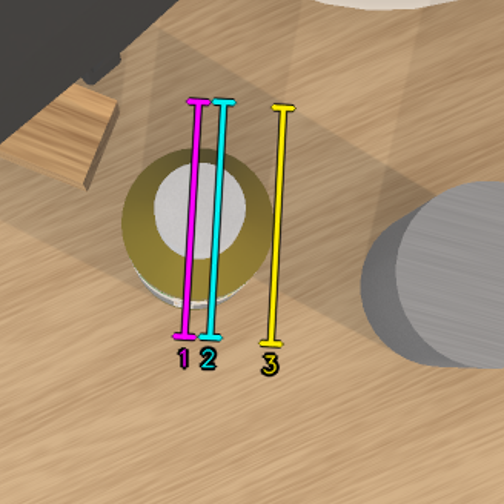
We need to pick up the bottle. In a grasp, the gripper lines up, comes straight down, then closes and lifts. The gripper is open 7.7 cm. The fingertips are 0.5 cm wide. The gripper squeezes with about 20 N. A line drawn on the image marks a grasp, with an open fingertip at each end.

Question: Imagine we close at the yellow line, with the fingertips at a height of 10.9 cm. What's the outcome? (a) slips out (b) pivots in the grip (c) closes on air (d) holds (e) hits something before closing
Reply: c
